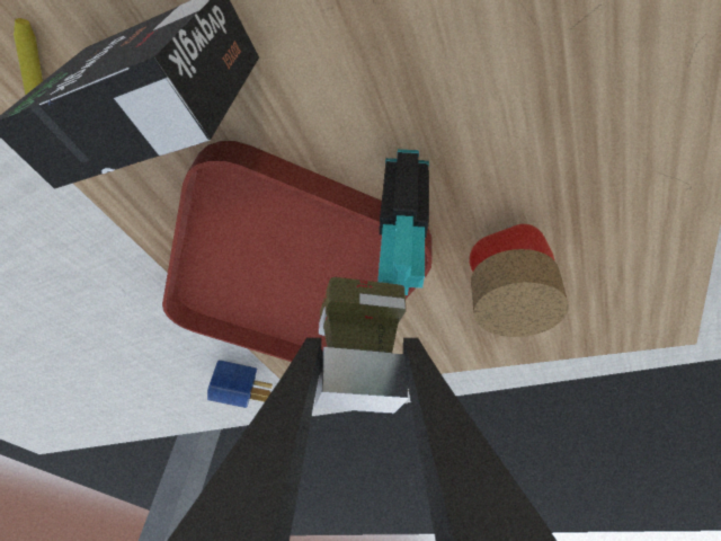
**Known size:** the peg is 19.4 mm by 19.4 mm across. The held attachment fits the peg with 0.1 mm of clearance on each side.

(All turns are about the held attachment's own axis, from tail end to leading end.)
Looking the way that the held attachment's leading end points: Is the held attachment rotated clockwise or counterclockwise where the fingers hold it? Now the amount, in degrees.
clockwise, 13°

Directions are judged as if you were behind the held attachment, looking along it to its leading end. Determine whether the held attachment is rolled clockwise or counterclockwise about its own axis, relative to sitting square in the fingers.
clockwise

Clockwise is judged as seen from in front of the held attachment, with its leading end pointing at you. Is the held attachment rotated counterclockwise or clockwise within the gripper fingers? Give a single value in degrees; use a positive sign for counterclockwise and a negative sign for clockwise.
13
